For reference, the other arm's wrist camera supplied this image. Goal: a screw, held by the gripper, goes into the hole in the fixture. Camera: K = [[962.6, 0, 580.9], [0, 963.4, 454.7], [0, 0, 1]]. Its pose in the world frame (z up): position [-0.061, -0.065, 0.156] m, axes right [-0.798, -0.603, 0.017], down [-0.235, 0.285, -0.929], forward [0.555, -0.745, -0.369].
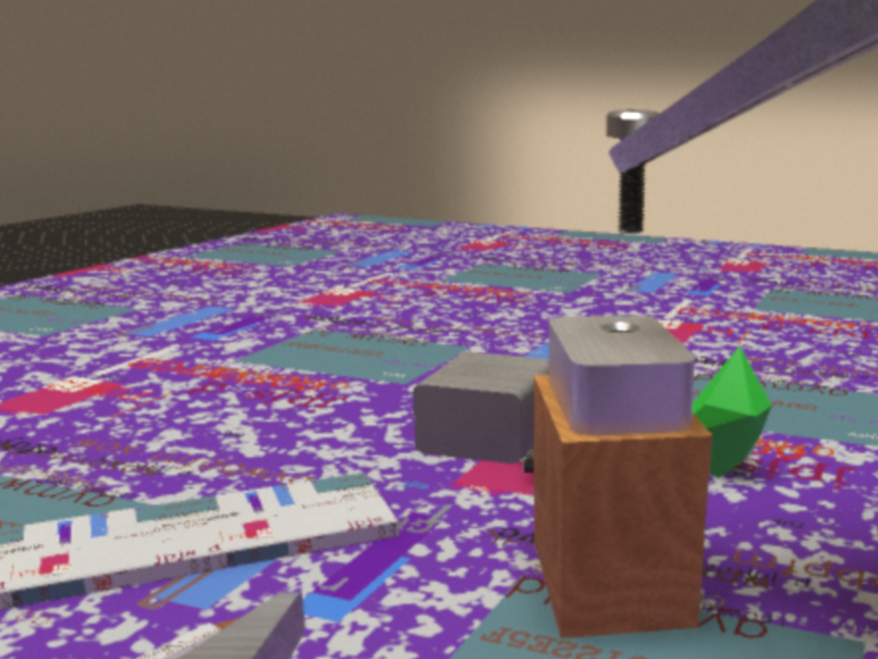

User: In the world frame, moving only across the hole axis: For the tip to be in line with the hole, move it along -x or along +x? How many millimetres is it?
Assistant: 4.1 mm +x
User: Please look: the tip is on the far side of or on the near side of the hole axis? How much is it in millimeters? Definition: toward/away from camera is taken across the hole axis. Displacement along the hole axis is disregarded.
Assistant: Unclear from this view: probably between 10.0 mm to the near side and 1.0 mm to the far side. I'd look again from closer, or from another side.
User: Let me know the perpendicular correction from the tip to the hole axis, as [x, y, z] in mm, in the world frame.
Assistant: [4.1, -1.9, 0.0]
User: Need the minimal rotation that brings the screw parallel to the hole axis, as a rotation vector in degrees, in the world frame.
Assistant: [3, 1, 0]
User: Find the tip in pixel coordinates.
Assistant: [630, 231]
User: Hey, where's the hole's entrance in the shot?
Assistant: [620, 327]
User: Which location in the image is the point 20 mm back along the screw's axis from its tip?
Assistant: [632, 161]
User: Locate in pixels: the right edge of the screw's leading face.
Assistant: [643, 231]
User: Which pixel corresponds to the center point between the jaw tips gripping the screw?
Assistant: [621, 160]
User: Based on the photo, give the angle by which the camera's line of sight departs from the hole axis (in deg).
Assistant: 76
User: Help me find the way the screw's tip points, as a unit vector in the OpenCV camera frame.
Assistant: [0.00, 0.91, 0.42]
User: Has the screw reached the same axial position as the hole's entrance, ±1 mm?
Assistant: no
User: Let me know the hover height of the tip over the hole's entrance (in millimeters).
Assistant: 30.2
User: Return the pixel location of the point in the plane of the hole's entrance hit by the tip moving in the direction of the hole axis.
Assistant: [627, 331]
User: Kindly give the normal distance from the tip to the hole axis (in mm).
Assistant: 4.5
